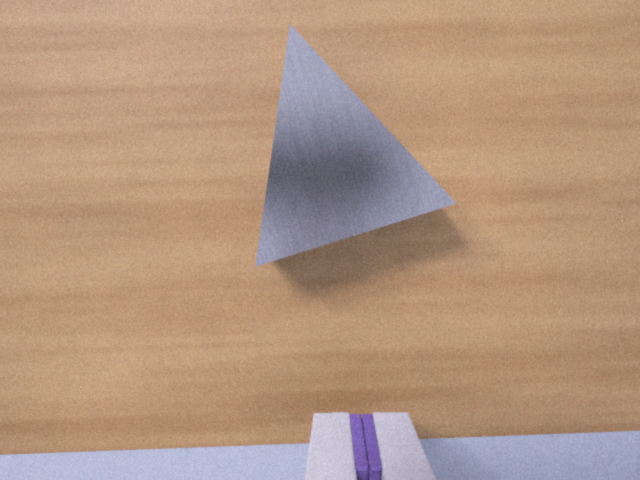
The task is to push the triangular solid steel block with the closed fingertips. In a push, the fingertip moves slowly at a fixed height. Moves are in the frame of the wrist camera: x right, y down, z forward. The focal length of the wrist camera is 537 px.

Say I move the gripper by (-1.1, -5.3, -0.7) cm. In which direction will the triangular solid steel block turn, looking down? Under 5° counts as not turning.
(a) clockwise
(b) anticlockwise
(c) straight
a
